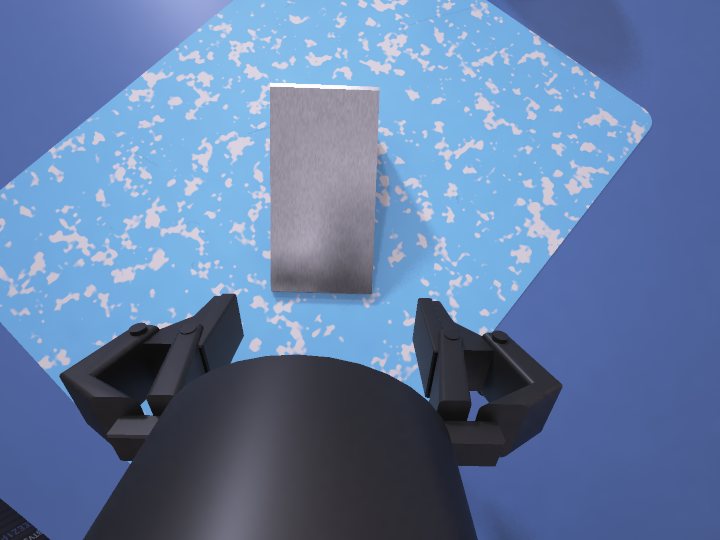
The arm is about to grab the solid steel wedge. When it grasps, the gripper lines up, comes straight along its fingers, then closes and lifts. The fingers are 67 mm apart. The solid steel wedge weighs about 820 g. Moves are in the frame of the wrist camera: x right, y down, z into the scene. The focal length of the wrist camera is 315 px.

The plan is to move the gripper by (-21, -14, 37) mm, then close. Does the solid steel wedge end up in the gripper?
No.
